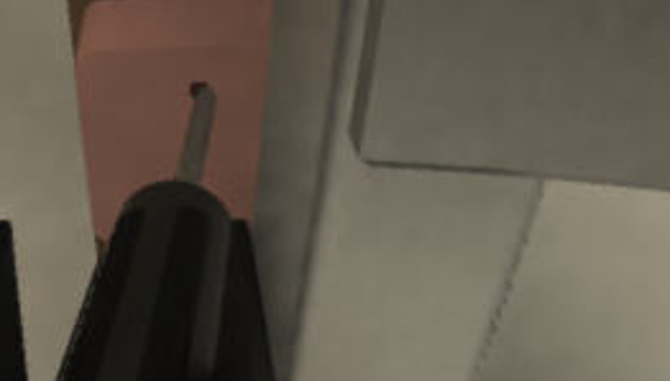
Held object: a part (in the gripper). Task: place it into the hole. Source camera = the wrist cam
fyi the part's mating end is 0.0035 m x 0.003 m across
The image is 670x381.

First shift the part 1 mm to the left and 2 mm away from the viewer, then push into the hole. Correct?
No. Tilt the part's back end 6° to the right and 7° away from the viewer, pivoting on its tip. Turn it 4° anticlockwise, as seen from its back end. Then make that move, and guide it straight in.
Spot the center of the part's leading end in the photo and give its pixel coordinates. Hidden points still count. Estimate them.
(206, 96)
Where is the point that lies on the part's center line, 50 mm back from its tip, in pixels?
(173, 240)
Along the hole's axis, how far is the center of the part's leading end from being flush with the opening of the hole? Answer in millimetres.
7 mm
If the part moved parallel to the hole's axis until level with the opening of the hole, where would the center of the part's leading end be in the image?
(204, 77)
